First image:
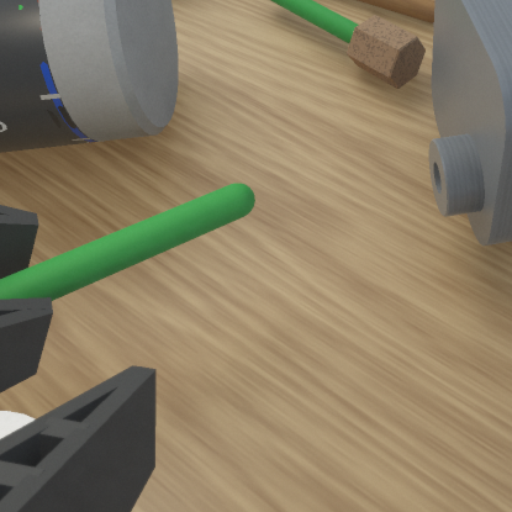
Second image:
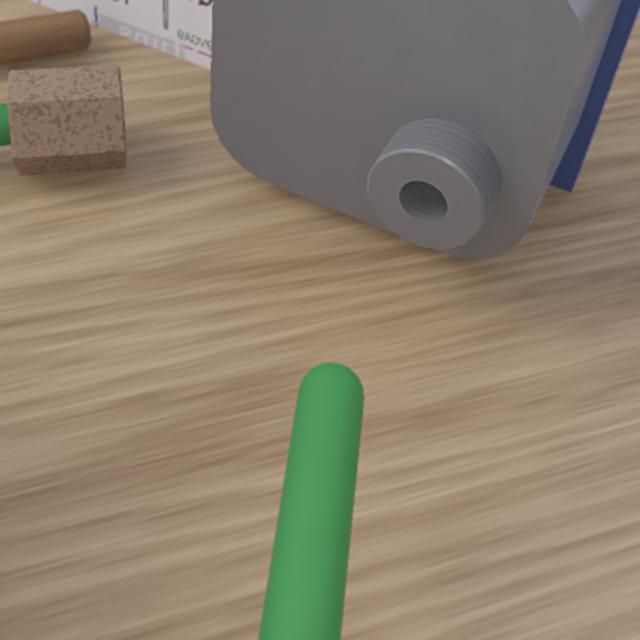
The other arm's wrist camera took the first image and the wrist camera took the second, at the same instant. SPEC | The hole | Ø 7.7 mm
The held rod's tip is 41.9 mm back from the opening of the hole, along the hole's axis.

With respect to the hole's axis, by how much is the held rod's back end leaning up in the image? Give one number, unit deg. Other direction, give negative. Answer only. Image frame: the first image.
-15.0
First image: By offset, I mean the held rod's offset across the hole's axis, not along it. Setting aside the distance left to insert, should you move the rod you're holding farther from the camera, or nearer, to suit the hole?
Farther
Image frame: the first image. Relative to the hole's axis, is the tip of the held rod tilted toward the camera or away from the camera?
away
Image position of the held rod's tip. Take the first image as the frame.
(253, 193)
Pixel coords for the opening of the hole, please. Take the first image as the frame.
(437, 177)
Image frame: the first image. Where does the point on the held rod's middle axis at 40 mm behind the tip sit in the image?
(50, 280)
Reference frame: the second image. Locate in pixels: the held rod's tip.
(334, 369)
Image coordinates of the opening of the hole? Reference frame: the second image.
(423, 201)
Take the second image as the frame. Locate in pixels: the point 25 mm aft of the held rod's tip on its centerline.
(307, 579)
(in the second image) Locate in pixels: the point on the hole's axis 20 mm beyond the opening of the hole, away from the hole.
(370, 286)
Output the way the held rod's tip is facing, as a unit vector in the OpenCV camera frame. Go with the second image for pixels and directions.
[0.15, -0.66, 0.73]
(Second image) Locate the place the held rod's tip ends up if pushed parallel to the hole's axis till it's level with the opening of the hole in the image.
(457, 166)
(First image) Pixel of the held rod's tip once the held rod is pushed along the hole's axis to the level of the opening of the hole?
(442, 164)
